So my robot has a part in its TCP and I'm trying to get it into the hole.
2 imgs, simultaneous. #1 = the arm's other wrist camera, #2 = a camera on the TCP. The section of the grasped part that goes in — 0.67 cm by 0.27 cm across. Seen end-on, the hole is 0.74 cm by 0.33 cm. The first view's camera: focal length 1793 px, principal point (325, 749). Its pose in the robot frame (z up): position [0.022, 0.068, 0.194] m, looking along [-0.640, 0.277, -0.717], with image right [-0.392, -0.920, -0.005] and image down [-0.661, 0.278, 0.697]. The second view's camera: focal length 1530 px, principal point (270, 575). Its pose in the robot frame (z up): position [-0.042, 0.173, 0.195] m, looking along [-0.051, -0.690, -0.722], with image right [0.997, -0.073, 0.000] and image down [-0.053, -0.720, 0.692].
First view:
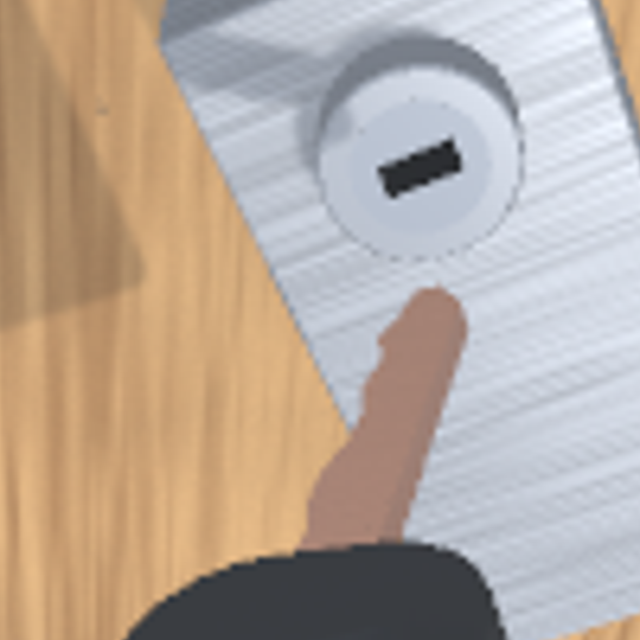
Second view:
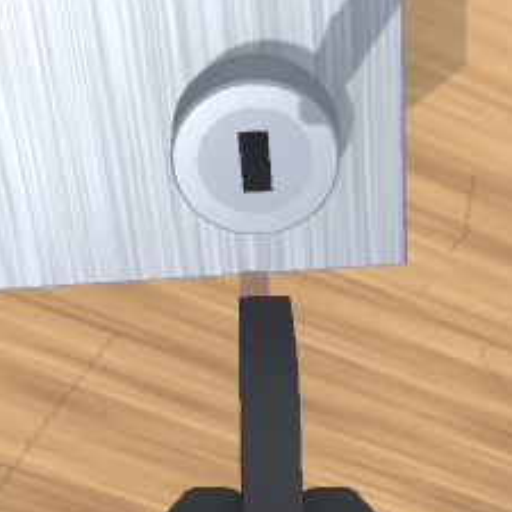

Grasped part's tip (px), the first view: (432, 302)
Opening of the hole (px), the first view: (420, 168)
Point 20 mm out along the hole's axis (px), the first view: (428, 282)
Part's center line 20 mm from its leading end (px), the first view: (378, 451)
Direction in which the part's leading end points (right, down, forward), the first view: [0.24, -0.71, 0.66]
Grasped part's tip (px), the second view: (253, 280)
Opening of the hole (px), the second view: (255, 161)
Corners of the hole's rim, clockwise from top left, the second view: (237, 131), (267, 129), (272, 190), (243, 192)
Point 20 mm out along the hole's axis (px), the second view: (253, 261)
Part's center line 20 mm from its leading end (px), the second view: (258, 357)
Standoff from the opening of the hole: 2.33 cm
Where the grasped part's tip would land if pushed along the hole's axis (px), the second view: (255, 163)
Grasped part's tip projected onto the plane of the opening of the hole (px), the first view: (422, 167)

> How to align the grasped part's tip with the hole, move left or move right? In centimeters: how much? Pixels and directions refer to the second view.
0.00 cm

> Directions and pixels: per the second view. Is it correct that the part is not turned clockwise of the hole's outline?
No

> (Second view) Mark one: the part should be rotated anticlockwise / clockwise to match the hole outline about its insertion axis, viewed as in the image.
anticlockwise

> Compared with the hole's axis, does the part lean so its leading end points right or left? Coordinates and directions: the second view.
Left

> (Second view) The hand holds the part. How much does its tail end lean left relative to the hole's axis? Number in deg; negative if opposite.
-2

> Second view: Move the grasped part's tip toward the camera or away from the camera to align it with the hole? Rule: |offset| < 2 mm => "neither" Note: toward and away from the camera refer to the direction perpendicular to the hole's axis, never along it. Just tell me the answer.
neither

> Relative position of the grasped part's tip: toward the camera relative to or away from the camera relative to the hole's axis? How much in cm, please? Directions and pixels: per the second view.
0.02 cm away

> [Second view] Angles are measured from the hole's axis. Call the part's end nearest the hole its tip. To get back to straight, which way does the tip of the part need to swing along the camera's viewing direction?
Toward the camera

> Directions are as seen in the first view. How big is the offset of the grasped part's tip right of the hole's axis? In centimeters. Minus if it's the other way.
0.02
